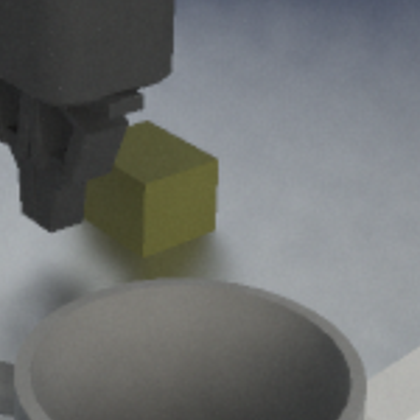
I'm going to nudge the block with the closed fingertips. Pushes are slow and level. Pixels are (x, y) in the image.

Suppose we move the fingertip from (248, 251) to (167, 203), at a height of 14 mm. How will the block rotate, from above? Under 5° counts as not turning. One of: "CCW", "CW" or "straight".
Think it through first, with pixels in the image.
In the image, it goes mostly left.
The center of mass is at (145, 186).
The push's line passes through the center of mass.
Pushing left, through the center of mass, slides it with almost no turn.
Answer: straight
